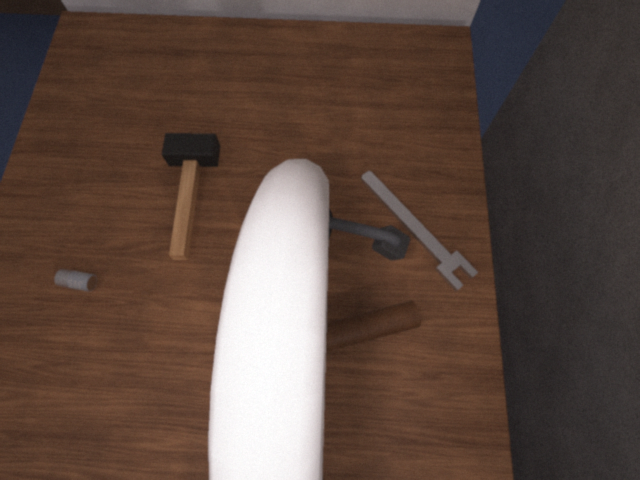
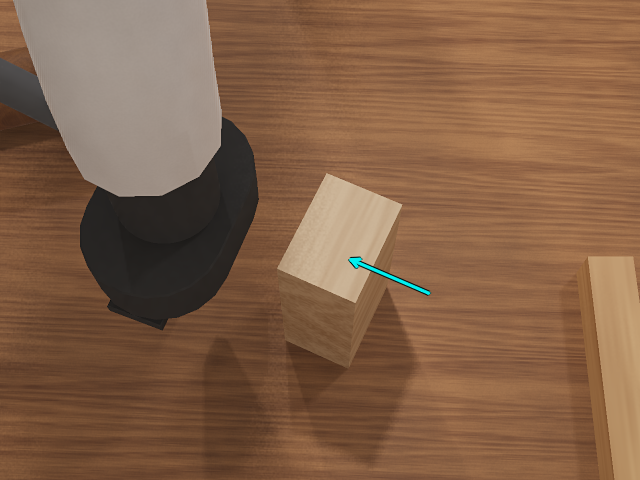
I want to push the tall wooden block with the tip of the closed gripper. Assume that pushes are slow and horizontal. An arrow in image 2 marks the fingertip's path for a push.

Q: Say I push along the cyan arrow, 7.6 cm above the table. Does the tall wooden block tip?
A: Yes.
